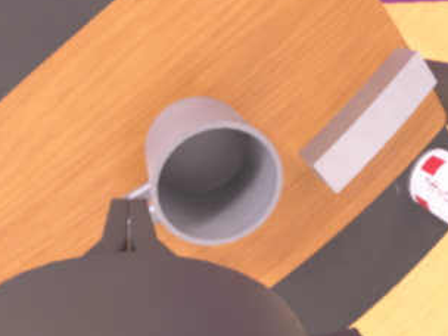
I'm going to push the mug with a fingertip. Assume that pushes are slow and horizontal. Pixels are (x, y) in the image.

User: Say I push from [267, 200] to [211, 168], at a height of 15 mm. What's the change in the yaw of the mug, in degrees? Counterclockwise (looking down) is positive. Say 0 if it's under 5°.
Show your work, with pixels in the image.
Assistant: In the image, it goes mostly left.
The center of mass is at [197, 166]. Projected to the push's height, it's at [194, 158].
The push's line passes through the center of mass.
Pushing left, through the center of mass, slides it with almost no turn.
Answer: 0
